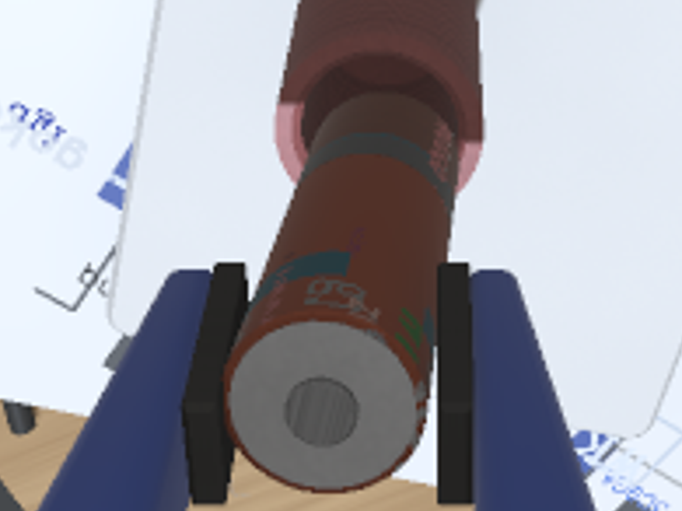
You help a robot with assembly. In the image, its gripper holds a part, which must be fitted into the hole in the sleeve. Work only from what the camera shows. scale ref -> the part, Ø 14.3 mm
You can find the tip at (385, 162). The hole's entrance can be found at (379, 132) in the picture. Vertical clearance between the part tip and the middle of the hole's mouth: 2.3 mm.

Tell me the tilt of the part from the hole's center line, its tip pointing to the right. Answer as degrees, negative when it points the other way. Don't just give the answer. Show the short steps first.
Tip at (385, 162)
50 mm back along its center line: (322, 407)
If it were straight, that would be at (364, 478)
The difference has a component of 46.5 px to the left
At about 14.48 px/mm, that's 46.5 / 14.48 = 3.2 mm
Its rear end leans asin(3.2 / 50) = 4° that way, so its tip points to the right
So: 4

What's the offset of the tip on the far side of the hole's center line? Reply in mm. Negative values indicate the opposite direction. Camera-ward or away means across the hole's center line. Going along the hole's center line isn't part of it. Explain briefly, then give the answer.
Tip at (385, 162), hole at (379, 132)
Gap along the axis ≈ 2.3 mm
Pushed straight in, it lands at (386, 151)
Its miss has a component of 18.4 px further from the camera
Scale that way ≈ 9.36 px/mm
Offset = 18.4 / 9.36 = 2.0 mm
So: 2.0

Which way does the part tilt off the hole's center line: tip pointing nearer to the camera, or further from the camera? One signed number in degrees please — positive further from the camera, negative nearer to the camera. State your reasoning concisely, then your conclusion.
Tip at (385, 162)
50 mm back along its center line: (322, 407)
If it were straight, that would be at (364, 478)
The difference has a component of 64.9 px nearer to the camera
At about 11.69 px/mm, that's 64.9 / 11.69 = 5.6 mm
Its rear end leans asin(5.6 / 50) = 6° that way, so its tip points further from the camera
So: 6

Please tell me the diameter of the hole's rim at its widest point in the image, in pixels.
158 px

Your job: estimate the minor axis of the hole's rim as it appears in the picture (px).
143 px
